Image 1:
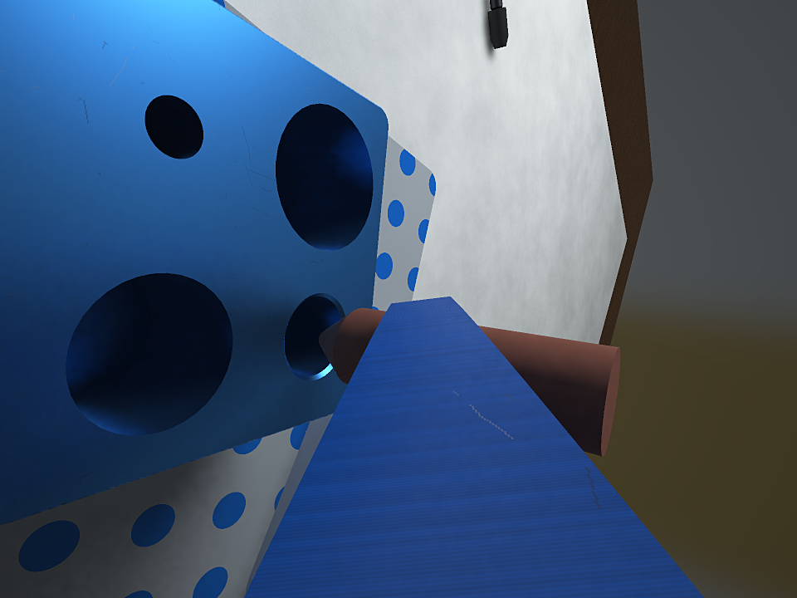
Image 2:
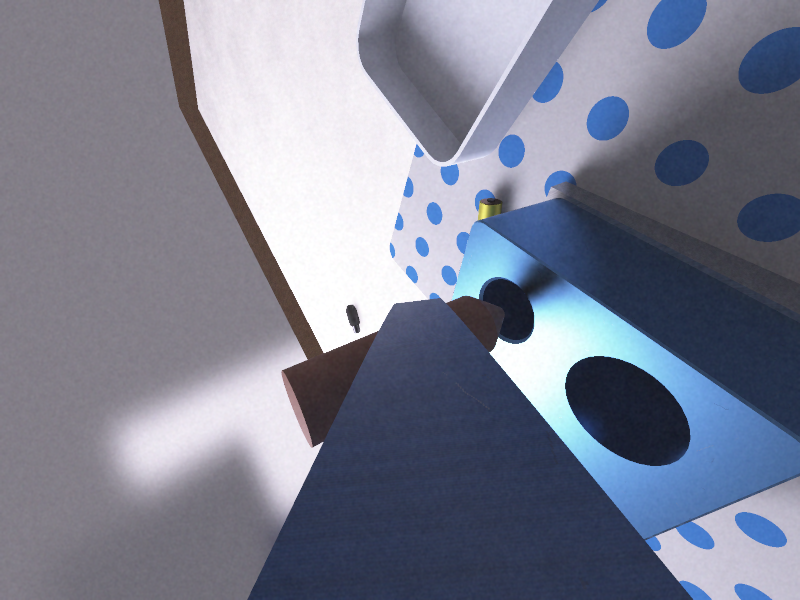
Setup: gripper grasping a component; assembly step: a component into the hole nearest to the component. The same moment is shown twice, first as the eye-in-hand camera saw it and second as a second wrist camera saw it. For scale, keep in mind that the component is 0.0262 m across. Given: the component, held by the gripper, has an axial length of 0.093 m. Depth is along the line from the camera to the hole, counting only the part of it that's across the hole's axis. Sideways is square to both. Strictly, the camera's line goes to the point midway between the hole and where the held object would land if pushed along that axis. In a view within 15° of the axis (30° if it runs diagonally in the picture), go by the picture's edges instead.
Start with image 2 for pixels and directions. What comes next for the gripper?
It's lined up and straight, so guide it straight in.
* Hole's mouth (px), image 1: [318, 336]
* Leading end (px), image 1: [324, 338]
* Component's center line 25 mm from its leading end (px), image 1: [381, 351]
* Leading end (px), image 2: [499, 312]
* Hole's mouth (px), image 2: [504, 310]
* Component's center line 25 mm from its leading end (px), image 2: [456, 332]
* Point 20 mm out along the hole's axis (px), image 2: [471, 326]
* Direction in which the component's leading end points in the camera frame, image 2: [0.84, -0.31, 0.45]
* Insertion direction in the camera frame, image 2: [0.83, -0.32, 0.45]
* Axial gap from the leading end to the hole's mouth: 3.0 mm
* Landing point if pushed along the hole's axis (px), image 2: [504, 310]
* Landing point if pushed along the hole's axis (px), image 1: [318, 337]
